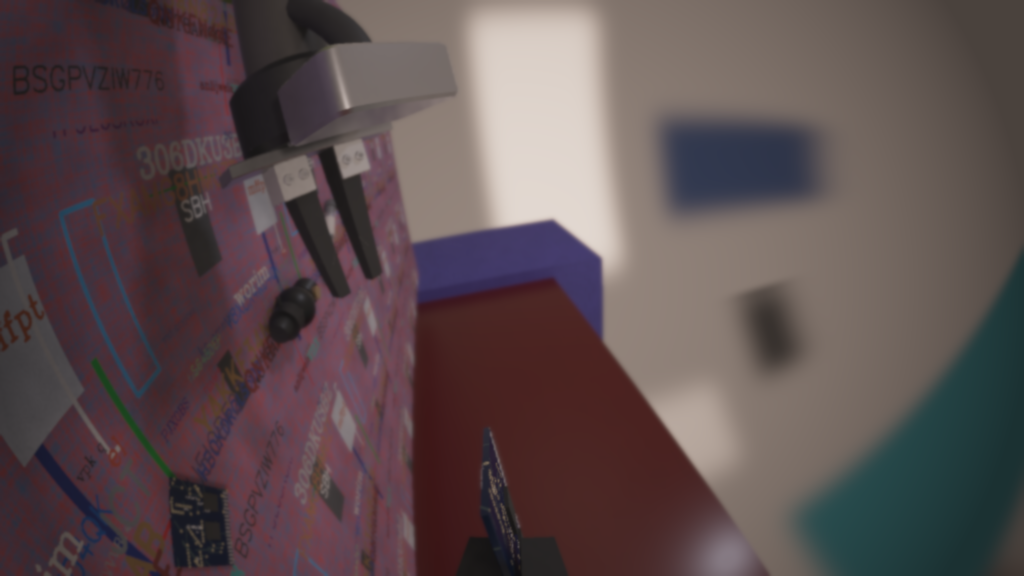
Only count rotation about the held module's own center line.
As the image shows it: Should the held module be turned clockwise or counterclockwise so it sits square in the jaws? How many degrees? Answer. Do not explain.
Clockwise, 14.0 degrees
